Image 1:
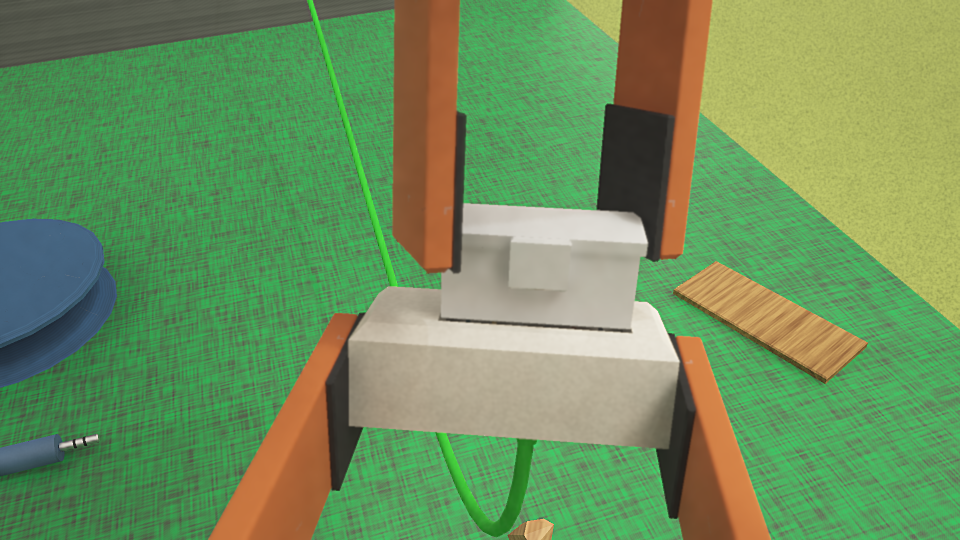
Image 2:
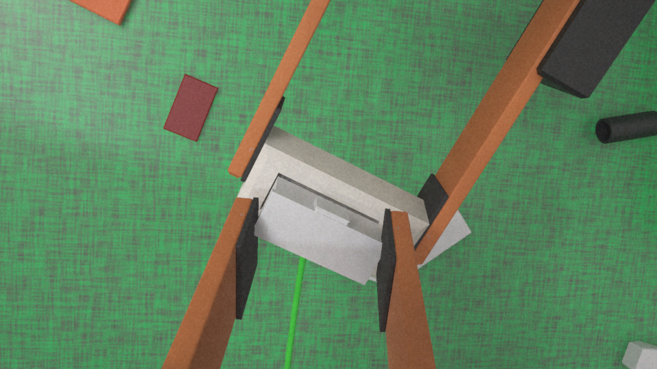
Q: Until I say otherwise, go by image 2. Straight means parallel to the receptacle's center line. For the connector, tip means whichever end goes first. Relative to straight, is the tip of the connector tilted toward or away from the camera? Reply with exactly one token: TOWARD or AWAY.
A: AWAY

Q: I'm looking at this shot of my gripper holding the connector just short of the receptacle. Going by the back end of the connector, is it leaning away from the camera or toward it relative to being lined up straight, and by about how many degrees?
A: Toward the camera, 9°

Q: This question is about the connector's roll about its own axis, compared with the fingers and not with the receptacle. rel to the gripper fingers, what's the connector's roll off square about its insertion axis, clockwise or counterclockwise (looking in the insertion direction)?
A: clockwise

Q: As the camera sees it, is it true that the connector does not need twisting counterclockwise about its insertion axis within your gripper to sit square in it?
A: No

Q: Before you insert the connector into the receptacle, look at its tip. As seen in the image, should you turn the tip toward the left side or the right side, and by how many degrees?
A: The right side, 4 degrees

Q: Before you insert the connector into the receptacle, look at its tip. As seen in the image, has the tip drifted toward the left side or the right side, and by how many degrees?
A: The left side, 4 degrees
